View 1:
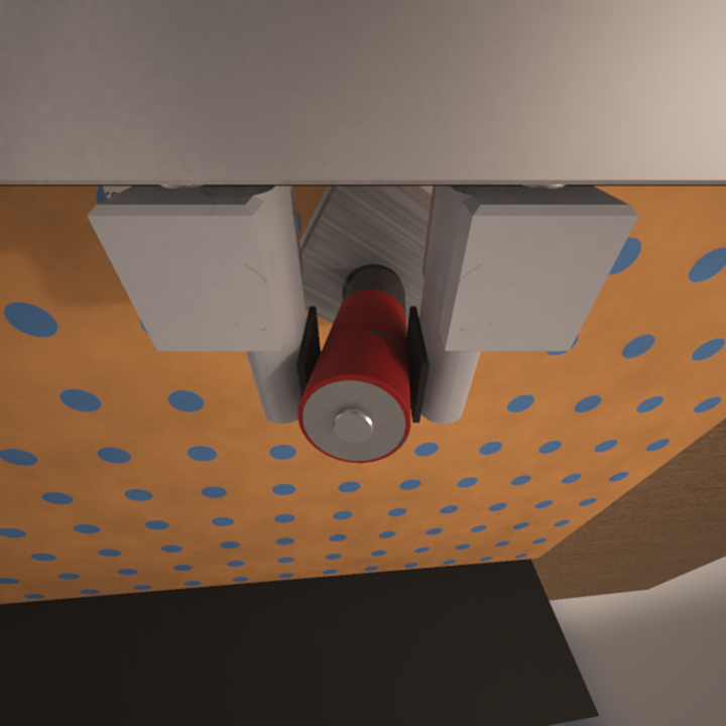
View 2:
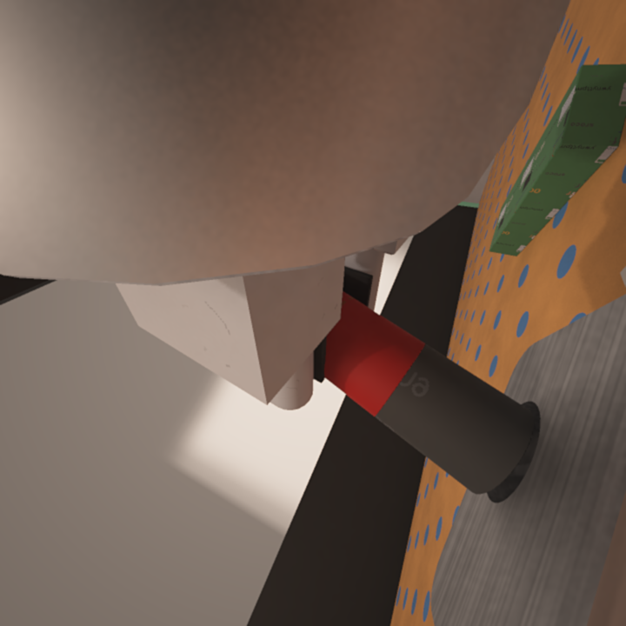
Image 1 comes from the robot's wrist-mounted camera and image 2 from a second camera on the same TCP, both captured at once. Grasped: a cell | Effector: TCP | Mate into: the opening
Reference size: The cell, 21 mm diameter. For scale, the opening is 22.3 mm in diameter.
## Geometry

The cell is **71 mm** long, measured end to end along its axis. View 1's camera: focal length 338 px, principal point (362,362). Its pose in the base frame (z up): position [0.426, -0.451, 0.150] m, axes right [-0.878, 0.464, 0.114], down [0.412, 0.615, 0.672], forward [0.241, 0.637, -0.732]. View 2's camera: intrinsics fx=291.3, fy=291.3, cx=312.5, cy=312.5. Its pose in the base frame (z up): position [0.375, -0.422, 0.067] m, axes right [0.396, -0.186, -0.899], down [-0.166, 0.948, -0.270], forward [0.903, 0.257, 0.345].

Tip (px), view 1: (375,296)
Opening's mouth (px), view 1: (372,293)
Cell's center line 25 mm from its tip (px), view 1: (371,324)
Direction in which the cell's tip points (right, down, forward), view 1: [0.09, -0.50, 0.86]
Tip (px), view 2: (499,450)
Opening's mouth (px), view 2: (510,449)
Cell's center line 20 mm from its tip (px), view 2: (415,390)
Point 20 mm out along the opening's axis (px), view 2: (417,401)
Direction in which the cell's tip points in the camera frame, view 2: [0.77, 0.54, -0.33]
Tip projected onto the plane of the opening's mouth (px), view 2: (509,455)
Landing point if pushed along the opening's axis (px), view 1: (375,294)
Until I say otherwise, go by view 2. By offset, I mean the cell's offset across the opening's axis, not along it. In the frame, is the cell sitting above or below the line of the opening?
Below
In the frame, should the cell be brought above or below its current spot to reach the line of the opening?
Above
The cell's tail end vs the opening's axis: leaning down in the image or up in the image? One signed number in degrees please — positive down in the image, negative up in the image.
-9
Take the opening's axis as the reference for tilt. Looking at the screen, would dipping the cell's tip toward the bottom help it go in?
No
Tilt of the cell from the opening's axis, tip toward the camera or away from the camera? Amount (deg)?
3° away
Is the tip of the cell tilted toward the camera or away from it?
away
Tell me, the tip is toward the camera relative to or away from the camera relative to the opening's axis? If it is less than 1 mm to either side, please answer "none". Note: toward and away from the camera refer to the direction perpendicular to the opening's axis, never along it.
none
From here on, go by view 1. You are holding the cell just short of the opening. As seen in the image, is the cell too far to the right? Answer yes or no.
Yes
